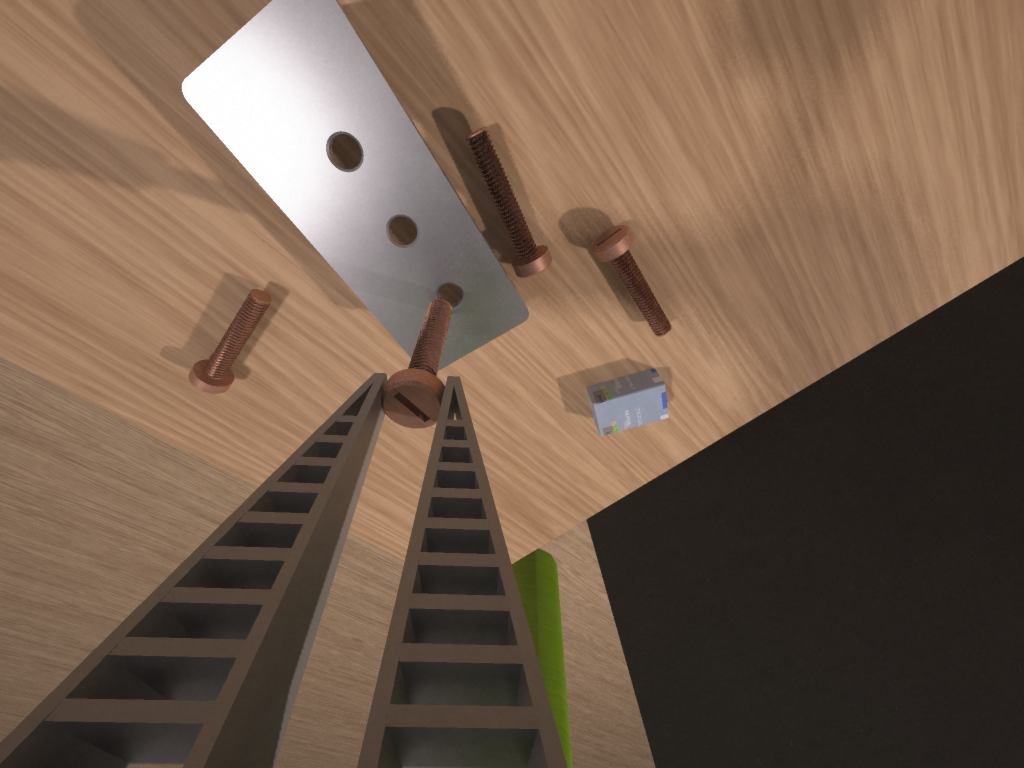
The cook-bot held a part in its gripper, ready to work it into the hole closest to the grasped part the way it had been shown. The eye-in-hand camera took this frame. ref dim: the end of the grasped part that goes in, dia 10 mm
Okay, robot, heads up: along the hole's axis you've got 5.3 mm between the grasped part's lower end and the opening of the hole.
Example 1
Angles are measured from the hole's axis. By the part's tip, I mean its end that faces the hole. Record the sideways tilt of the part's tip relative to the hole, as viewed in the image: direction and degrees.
Right, 4°
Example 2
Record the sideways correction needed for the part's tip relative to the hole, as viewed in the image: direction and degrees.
Left, 4°
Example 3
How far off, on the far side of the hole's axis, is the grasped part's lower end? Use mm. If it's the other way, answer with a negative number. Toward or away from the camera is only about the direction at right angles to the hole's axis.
4
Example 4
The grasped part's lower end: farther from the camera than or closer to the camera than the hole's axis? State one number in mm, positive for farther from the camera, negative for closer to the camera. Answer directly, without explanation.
4
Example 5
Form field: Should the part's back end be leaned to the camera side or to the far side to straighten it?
The back end should be leaned 4° to the camera side.
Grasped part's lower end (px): [440, 308]
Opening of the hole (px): [449, 296]
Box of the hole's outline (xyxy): [436, 284, 462, 308]
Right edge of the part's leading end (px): [452, 310]
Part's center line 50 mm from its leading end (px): [419, 381]
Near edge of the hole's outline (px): [451, 284]
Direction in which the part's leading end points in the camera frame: [0.00, -0.61, 0.79]
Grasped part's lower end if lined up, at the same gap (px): [449, 301]
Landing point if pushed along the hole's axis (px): [441, 303]
